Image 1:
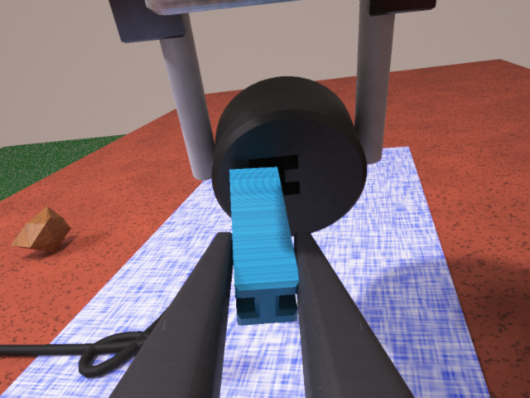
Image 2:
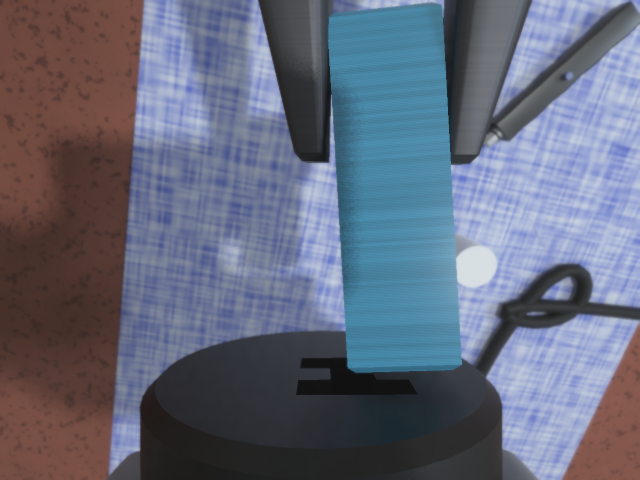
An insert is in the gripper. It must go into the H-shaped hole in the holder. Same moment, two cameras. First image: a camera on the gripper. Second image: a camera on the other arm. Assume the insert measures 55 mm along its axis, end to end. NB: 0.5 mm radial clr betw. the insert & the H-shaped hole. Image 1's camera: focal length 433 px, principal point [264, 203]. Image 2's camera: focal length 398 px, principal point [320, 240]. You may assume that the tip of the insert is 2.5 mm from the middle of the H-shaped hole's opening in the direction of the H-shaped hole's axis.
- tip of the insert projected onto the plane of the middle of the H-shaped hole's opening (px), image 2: [398, 371]
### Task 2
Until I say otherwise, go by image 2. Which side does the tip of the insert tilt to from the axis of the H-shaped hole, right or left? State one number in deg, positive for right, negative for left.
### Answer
+3
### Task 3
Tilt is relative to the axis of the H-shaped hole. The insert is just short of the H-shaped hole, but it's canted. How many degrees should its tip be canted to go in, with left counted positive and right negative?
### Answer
+3°
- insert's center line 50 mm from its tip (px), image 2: [381, 59]
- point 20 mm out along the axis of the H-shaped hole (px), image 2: [351, 253]
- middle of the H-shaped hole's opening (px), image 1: [275, 177]
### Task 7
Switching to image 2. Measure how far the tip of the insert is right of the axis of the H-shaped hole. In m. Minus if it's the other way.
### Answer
+0.008
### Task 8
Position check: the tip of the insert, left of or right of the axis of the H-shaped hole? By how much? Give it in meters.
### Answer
right, 0.008 m
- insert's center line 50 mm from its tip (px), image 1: [266, 293]
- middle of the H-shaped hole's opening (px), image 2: [352, 373]
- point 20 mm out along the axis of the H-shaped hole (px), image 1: [278, 212]
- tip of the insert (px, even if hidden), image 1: [253, 185]
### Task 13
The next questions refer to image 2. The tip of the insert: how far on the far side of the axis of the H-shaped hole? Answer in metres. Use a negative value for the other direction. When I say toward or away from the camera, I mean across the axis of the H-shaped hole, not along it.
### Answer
+0.002
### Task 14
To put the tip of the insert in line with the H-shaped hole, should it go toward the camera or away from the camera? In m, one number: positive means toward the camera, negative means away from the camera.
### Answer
+0.002
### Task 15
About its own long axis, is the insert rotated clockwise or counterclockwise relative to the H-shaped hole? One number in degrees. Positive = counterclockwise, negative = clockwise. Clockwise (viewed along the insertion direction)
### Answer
-5
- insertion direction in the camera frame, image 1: [-0.03, -0.63, 0.78]
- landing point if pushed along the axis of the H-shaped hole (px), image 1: [253, 181]
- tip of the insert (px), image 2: [398, 356]
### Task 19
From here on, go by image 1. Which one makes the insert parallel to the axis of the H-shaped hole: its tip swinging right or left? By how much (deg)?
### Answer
right, 3 degrees
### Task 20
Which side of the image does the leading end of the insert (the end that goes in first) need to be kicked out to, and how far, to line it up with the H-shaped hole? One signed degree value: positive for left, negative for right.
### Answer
-3°
